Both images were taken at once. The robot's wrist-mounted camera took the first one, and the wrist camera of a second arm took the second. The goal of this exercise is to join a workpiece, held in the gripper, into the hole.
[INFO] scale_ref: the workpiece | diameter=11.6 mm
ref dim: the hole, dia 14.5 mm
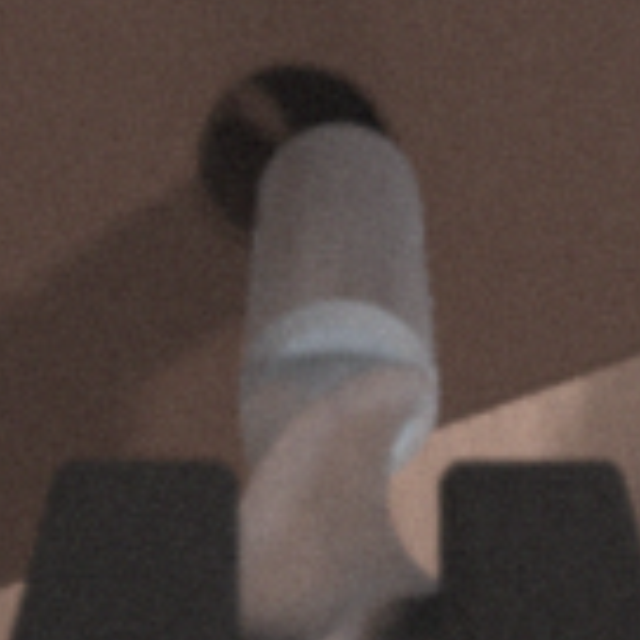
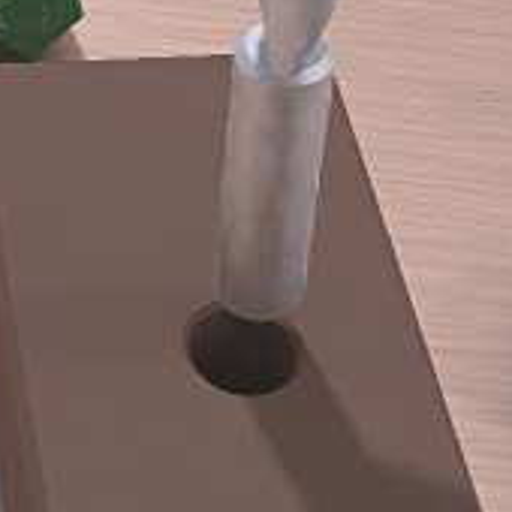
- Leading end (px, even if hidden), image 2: (257, 293)
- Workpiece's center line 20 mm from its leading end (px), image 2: (270, 182)
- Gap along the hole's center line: 6.8 mm
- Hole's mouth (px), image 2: (243, 347)
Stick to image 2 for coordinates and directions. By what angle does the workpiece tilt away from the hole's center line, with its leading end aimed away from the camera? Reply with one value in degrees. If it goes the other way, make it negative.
-3
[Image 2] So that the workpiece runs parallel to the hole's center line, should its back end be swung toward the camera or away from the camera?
Toward
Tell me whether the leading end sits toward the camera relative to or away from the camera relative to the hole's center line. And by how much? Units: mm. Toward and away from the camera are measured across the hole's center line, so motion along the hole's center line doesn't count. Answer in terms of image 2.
3.8 mm away
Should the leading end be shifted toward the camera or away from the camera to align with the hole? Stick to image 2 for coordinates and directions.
Toward
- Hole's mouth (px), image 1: (292, 162)
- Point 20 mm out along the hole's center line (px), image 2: (271, 249)
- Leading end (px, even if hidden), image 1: (338, 197)
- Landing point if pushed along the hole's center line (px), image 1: (343, 162)
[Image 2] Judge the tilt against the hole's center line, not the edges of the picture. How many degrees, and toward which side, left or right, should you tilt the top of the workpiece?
6 degrees, right
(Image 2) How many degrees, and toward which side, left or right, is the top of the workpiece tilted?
6 degrees, left
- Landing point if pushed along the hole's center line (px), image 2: (248, 326)
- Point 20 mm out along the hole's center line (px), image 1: (274, 272)
